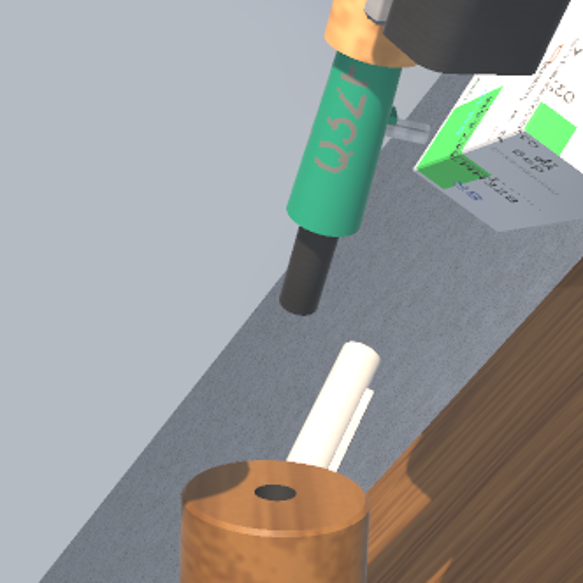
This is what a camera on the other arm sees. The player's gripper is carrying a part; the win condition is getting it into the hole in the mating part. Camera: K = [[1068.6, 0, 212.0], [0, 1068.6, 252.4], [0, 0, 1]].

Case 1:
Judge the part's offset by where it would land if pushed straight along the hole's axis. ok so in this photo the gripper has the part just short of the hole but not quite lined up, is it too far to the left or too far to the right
too far to the right
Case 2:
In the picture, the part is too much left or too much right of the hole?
Too much right
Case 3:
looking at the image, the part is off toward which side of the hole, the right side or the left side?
the right side
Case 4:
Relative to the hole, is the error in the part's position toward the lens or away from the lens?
Away from the lens
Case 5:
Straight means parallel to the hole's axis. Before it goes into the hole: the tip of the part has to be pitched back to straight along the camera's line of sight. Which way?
Toward the lens
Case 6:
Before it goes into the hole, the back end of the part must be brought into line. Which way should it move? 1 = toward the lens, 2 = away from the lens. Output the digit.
2
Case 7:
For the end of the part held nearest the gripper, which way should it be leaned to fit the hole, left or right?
left
